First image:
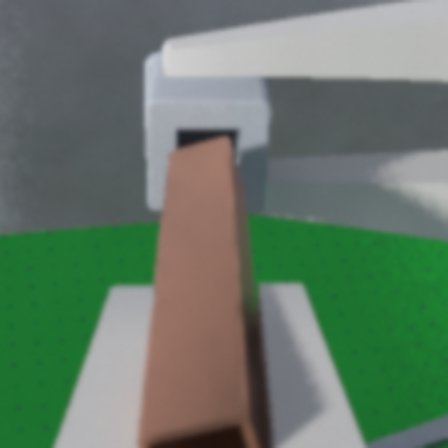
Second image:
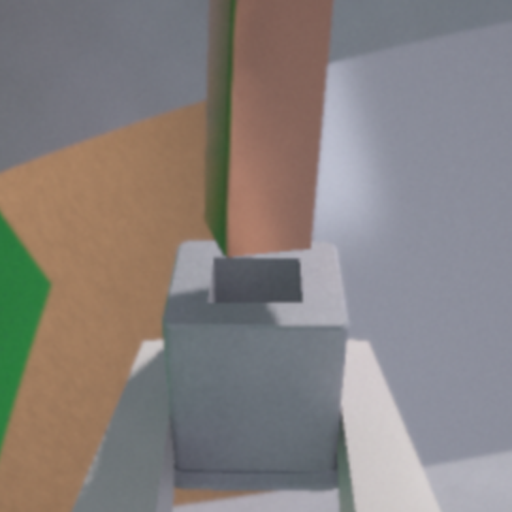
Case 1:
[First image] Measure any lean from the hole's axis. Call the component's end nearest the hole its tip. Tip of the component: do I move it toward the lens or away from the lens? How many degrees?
Toward the lens, 3°
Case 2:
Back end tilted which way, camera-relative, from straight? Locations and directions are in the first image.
Toward the camera.
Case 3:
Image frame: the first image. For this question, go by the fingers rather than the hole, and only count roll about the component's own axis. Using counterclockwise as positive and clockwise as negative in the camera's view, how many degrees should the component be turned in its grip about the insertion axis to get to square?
-16°
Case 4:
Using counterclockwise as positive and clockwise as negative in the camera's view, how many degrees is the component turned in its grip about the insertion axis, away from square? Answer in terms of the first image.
+16°
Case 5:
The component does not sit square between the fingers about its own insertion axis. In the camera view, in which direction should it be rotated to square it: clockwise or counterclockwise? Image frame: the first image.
Clockwise
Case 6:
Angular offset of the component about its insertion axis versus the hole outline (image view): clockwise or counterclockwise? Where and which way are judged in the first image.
counterclockwise
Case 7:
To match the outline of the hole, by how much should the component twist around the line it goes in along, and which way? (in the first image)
Clockwise, 17°.
